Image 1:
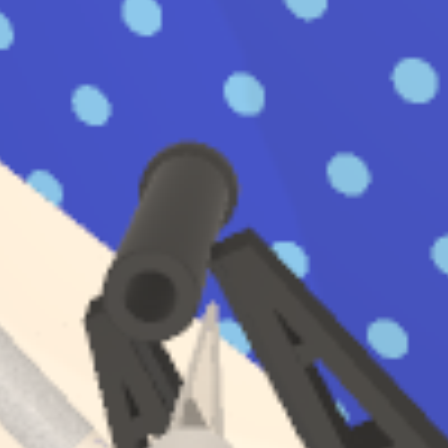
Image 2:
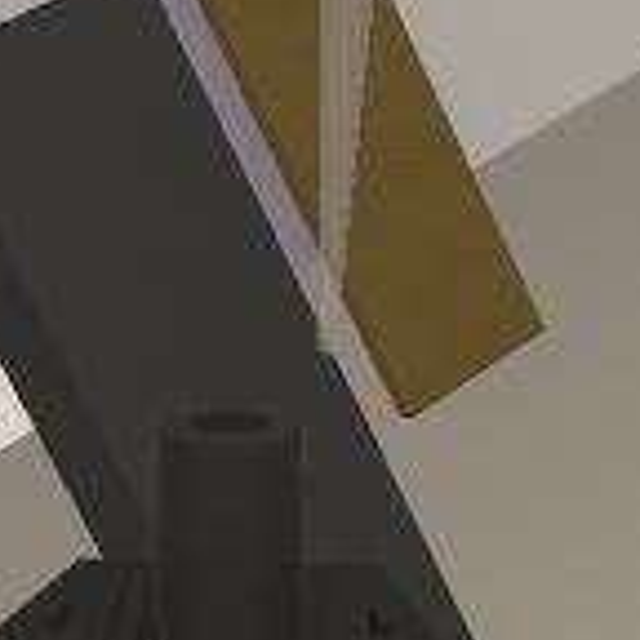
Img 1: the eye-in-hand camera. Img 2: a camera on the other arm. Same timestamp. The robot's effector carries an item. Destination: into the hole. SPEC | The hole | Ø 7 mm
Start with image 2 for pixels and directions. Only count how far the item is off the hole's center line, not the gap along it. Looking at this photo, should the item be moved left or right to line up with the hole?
It should be moved left.
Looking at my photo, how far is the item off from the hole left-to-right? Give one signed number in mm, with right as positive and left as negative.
+8 mm
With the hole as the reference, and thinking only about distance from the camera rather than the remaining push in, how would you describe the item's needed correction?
Further from the camera
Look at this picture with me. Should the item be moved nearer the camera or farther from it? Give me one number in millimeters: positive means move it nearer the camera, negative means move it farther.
-3 mm
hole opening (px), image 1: [150, 296]
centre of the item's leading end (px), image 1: [212, 307]
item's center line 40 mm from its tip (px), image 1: [197, 422]
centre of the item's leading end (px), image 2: [326, 350]
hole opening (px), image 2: [230, 422]
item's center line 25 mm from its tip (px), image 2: [344, 42]
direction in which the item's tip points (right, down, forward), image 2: [-0.06, 0.99, 0.16]
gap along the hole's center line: 7 mm
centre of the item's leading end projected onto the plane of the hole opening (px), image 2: [325, 433]
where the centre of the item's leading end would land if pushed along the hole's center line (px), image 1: [216, 291]
